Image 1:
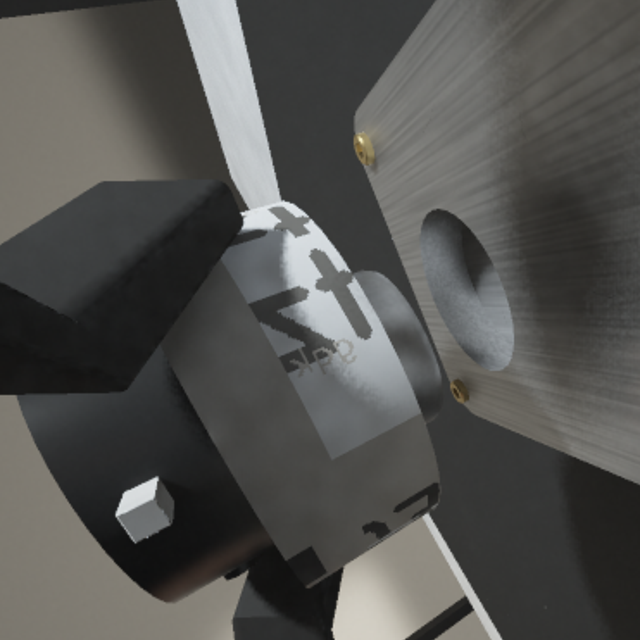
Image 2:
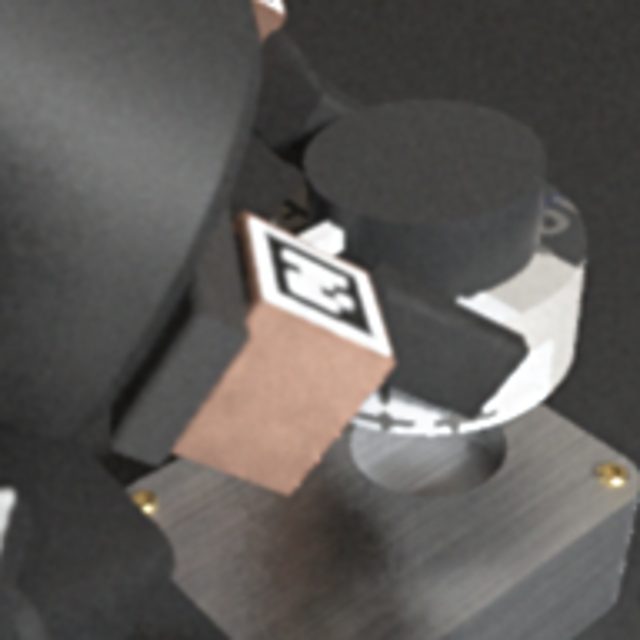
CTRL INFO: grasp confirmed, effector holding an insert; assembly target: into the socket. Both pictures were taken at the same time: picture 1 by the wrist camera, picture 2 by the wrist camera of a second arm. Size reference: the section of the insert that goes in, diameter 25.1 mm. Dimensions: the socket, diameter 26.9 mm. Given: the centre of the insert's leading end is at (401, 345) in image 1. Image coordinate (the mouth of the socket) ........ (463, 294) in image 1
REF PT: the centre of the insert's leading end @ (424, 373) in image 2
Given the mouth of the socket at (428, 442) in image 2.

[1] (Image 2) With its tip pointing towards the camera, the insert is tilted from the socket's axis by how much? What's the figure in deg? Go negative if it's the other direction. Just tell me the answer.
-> -2
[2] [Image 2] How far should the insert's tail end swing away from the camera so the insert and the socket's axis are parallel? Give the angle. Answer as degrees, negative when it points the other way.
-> 2
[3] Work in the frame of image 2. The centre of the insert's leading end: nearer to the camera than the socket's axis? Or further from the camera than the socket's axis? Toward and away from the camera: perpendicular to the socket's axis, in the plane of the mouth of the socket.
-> Further
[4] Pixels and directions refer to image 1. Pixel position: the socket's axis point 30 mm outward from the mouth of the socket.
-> (277, 375)
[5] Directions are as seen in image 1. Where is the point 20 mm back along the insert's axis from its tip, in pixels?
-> (274, 403)
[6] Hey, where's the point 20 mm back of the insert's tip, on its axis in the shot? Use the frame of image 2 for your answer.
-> (424, 273)
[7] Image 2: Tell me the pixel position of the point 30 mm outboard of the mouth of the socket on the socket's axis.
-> (433, 296)
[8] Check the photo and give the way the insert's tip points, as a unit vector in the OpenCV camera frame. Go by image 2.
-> [0.04, 0.71, 0.70]
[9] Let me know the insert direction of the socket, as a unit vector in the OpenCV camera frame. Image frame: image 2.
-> [0.01, 0.73, 0.68]
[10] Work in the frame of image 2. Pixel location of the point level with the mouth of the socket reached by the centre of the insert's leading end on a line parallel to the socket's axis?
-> (423, 427)
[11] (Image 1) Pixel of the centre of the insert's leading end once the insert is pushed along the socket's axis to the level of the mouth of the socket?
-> (465, 316)
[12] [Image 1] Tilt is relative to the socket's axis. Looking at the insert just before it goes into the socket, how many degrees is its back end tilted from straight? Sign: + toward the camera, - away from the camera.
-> +2°
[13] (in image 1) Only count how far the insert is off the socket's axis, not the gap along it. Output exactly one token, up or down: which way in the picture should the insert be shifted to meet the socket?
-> up
